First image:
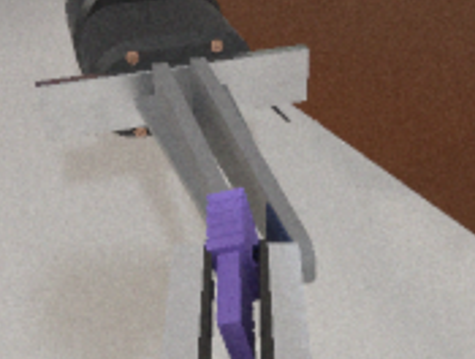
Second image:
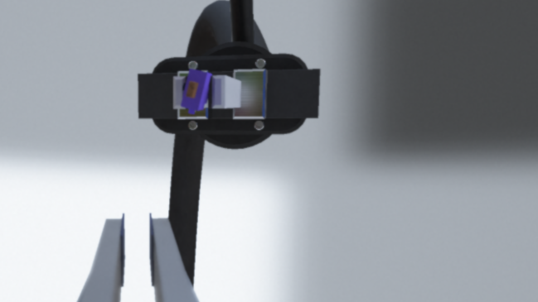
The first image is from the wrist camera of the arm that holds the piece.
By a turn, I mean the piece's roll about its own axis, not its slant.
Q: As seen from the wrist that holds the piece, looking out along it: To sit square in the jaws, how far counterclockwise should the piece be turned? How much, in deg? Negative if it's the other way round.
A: -14
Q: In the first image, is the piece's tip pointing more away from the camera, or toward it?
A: Away
